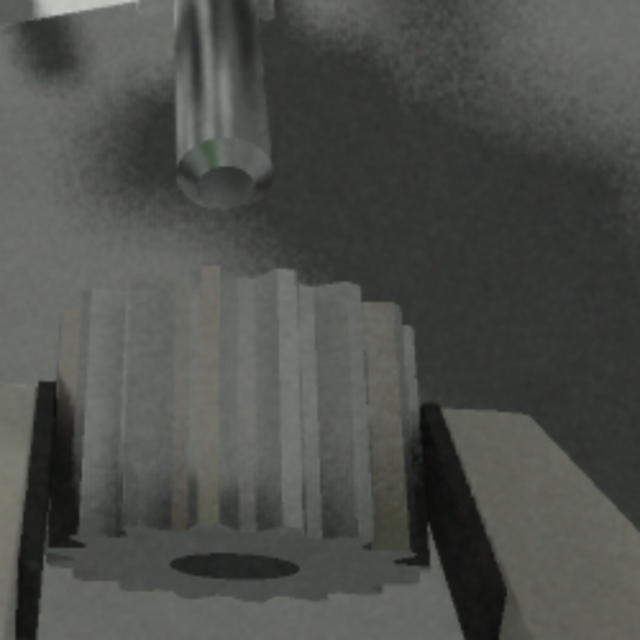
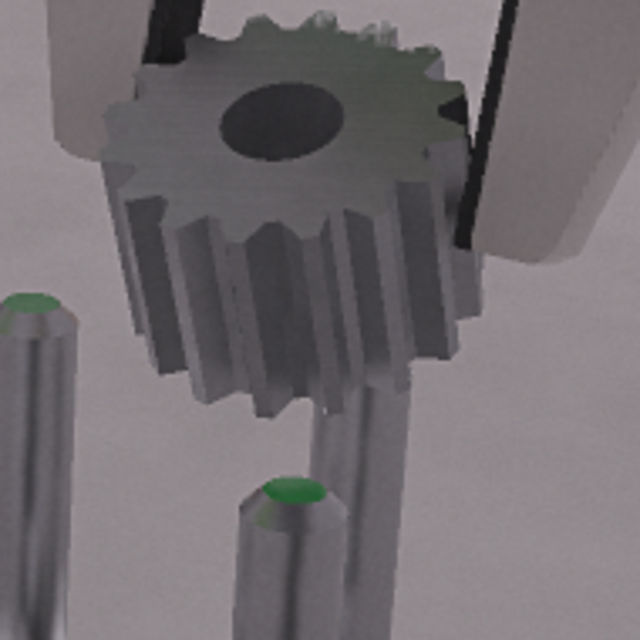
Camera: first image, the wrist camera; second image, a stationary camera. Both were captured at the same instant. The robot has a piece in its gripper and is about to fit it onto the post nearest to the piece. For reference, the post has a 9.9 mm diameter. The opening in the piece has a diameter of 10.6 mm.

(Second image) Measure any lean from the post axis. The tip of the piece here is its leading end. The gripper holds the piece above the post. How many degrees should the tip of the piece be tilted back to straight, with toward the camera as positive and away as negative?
+20.1°

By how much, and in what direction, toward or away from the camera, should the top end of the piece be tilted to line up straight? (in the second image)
20.1° away from the camera

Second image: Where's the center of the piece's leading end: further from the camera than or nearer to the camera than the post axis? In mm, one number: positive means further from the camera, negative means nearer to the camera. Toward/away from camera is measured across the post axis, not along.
0.0

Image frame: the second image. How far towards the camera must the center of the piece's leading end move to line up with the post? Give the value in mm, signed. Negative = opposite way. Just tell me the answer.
0.0
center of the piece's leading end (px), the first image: (233, 333)
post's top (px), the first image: (225, 188)
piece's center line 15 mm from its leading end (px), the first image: (234, 507)
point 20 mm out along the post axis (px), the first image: (234, 342)
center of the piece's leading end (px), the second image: (308, 296)
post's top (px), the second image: (295, 490)
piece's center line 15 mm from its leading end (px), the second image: (288, 164)
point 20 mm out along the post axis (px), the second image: (309, 285)
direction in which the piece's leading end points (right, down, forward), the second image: [0.14, 0.74, 0.66]
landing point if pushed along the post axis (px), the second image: (295, 490)
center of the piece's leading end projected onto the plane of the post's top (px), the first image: (225, 188)
